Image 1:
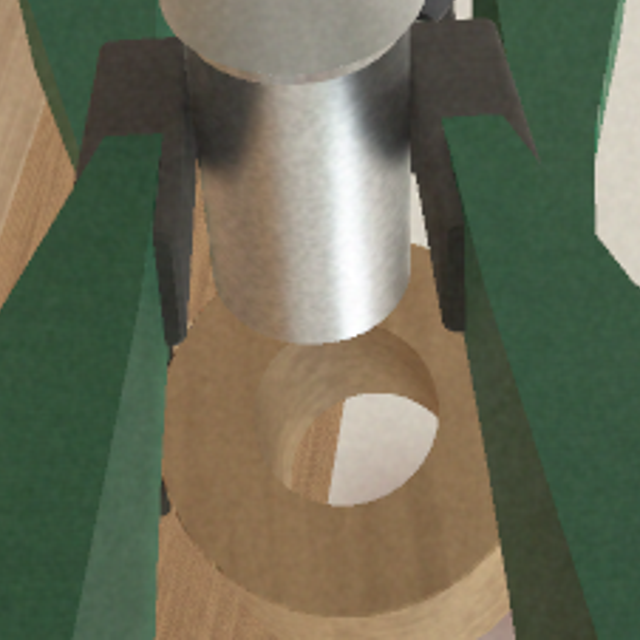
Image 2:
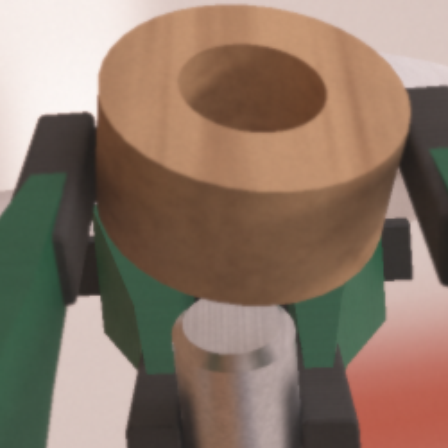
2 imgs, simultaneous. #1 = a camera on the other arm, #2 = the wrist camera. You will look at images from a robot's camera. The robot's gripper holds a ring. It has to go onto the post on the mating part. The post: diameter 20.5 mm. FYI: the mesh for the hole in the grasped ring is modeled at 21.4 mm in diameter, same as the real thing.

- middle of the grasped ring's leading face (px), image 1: (344, 410)
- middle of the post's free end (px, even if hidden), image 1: (311, 275)
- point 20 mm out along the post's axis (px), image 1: (319, 391)
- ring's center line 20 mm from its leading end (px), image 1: (373, 471)
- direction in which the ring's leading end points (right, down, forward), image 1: [-0.26, -0.61, -0.75]
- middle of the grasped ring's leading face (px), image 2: (237, 195)
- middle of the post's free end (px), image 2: (231, 321)
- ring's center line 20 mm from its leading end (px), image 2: (250, 93)
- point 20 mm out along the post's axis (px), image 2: (222, 216)
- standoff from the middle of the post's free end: 23.6 mm
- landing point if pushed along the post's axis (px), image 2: (248, 320)
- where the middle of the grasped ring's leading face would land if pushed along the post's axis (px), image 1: (337, 274)
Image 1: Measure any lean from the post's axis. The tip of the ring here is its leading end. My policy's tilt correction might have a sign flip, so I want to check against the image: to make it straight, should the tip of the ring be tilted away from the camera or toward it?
The tip should be tilted away from the camera.
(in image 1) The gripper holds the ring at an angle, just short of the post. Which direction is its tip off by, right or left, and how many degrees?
Left, 9 degrees
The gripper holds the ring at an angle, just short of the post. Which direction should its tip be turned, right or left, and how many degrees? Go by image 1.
Right, 9 degrees
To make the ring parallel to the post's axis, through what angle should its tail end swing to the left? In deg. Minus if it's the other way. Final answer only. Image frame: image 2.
9
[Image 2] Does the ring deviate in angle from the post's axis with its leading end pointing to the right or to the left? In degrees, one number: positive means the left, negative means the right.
9
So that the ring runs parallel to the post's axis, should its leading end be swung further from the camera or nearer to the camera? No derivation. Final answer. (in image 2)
nearer
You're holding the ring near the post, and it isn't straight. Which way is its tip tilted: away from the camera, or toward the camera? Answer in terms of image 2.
away
